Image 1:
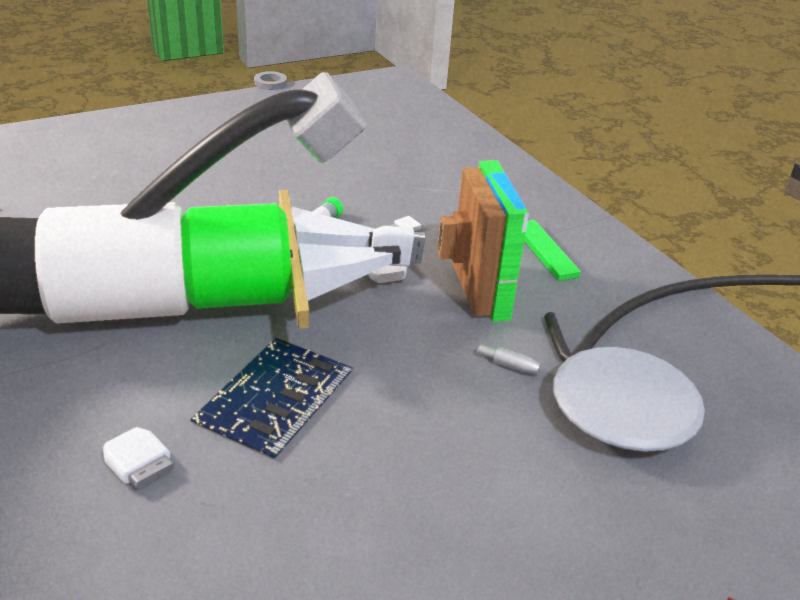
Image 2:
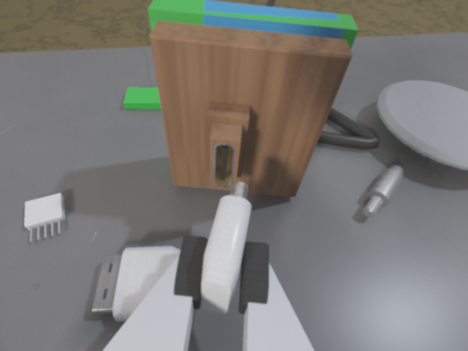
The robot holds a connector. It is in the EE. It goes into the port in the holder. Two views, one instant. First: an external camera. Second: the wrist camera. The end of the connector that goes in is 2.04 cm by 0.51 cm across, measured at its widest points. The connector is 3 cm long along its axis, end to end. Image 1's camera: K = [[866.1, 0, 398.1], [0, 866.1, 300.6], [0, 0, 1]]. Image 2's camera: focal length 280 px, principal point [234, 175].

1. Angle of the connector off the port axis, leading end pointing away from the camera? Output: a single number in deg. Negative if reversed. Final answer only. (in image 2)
+4
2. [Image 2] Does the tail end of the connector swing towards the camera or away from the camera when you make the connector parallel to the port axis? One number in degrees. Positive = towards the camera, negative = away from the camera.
-4
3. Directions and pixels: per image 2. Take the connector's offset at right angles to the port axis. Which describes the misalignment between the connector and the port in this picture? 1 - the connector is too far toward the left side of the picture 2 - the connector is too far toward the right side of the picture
2
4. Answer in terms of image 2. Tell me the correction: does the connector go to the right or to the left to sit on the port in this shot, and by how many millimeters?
To the left, 5.8 millimeters
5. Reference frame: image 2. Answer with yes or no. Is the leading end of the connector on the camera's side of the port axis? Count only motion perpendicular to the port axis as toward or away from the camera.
No
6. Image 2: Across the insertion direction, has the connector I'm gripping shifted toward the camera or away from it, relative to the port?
It has shifted away from the camera.
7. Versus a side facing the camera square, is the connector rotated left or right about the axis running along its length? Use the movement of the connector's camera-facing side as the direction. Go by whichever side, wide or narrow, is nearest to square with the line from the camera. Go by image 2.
Left
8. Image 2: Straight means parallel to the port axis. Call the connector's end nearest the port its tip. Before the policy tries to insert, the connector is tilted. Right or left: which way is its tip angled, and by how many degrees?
Right, 7 degrees
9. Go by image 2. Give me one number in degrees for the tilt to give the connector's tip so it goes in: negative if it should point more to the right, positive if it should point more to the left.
+7°
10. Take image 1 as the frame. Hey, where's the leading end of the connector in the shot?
[423, 248]
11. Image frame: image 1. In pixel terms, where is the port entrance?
[440, 238]
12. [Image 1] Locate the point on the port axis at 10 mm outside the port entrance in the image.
[424, 239]
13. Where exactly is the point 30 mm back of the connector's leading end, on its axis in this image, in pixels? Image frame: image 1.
[373, 245]
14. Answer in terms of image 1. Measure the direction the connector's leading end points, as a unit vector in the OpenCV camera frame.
[0.99, 0.06, 0.12]
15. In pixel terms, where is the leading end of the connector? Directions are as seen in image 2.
[237, 202]
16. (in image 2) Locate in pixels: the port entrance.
[223, 167]
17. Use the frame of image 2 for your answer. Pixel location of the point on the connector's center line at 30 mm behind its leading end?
[215, 297]
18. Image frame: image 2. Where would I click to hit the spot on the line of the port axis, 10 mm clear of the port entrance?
[220, 191]
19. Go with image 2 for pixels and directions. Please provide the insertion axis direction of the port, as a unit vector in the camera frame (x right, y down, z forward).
[0.07, -0.76, 0.64]
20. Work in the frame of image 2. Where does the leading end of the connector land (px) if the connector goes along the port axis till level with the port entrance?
[240, 174]
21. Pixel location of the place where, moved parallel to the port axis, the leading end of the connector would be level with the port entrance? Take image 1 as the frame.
[442, 247]
